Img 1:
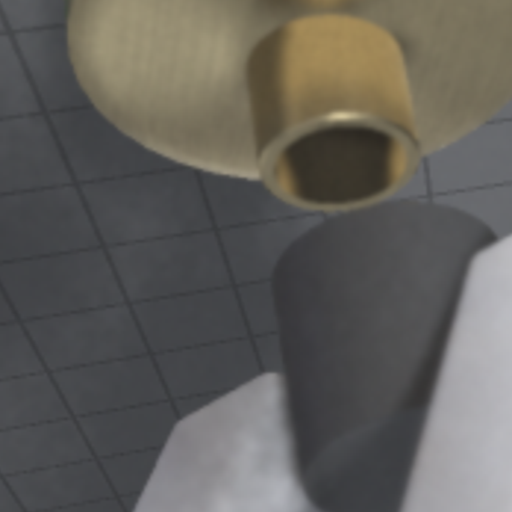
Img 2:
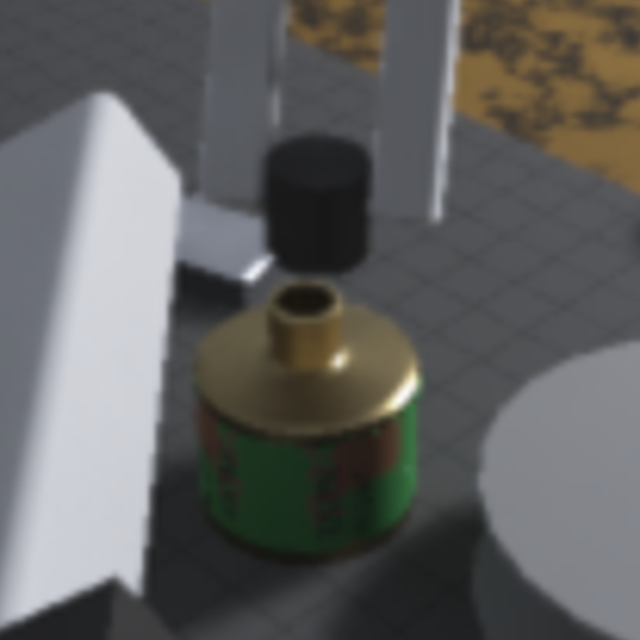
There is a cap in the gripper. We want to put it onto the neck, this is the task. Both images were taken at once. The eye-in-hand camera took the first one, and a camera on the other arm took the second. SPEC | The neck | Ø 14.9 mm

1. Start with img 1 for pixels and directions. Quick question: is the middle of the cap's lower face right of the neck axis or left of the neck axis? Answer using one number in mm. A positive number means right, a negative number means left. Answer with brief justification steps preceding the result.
Leading end at [388, 268], neck at [341, 166]
Gap along the axis ≈ 12.8 mm
Pushed straight on, it lands at [368, 155]
Its miss has a component of 28.1 px right
Scale that way ≈ 10.92 px/mm
Offset = 28.1 / 10.92 = 2.6 mm
=> 2.6

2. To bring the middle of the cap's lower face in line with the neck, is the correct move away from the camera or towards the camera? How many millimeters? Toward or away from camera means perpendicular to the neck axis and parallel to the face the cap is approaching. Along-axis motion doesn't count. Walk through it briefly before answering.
Img 1: leading end at [388, 268], neck at [341, 166]
Img 2: leading end at [317, 249], neck at [304, 300]
Let g be the gap along the axis, d the offset away from img 1's camera, and s the offset to the right in img 1
s ≈ 2.6 mm
In img 1 it looks 9.6 mm out along the axis: 0.8 g + 0.6 d - 0.01 s = 9.6
In img 2 it looks 9.9 mm out along the axis: 0.82 g - 0.39 d - 0.42 s = 9.9
Solving: g = 12.9 mm, d = -1.1 mm
=> 1.1 mm away
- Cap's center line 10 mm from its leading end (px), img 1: [406, 362]
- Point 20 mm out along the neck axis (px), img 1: [371, 347]
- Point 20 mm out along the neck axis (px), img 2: [303, 215]
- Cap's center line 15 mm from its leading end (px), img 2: [318, 184]
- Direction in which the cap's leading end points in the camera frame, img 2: [-0.01, 0.85, 0.52]
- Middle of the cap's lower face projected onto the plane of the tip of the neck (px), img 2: [317, 303]
